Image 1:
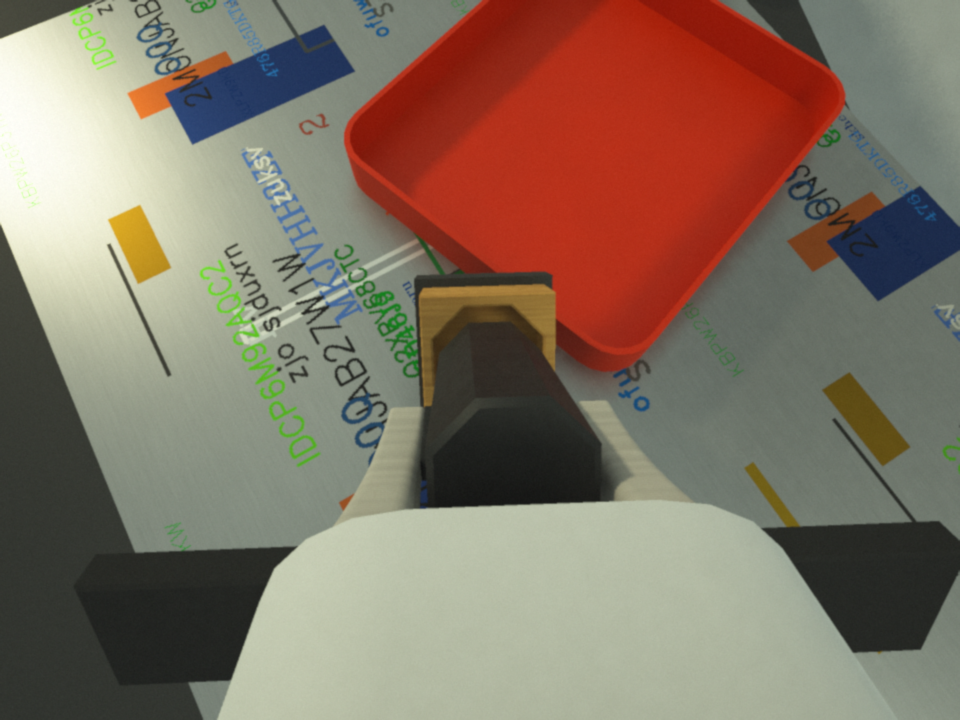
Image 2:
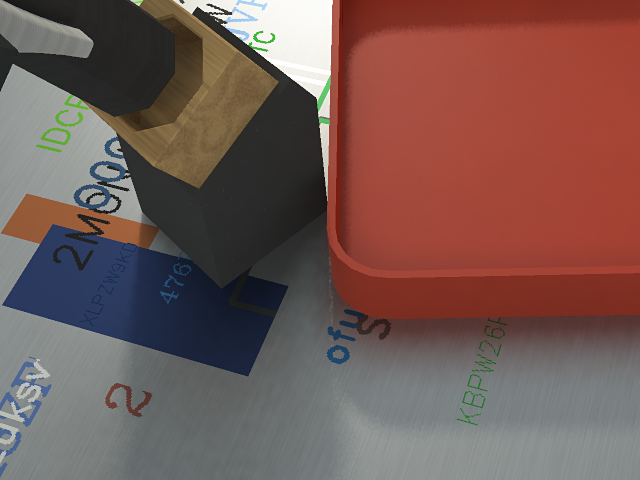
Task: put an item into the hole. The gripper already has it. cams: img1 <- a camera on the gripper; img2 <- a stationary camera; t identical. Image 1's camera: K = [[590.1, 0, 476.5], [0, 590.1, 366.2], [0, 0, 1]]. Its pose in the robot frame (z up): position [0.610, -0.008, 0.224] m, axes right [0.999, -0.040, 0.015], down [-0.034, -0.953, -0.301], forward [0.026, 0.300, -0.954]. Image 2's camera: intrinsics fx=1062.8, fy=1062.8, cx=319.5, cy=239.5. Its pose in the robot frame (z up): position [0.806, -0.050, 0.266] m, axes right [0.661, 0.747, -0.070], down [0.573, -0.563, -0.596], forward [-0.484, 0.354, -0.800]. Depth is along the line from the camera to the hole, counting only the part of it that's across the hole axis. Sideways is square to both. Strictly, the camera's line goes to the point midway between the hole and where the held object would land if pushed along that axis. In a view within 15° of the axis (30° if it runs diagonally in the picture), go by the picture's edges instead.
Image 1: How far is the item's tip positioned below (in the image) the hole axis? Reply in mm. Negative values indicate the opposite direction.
1
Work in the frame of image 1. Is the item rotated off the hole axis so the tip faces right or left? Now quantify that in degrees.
0°
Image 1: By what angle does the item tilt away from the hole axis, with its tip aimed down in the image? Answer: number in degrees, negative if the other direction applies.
0
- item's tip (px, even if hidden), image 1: (490, 370)
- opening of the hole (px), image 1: (488, 361)
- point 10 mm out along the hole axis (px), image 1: (490, 370)
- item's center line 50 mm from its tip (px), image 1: (504, 438)
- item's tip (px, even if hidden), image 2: (135, 66)
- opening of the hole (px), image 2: (152, 73)
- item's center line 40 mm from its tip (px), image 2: (28, 2)
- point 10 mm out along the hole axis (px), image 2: (129, 59)
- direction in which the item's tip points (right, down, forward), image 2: [0.45, 0.22, 0.87]
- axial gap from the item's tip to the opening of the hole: 7 mm
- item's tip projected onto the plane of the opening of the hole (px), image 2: (150, 76)
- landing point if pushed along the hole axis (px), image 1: (488, 364)
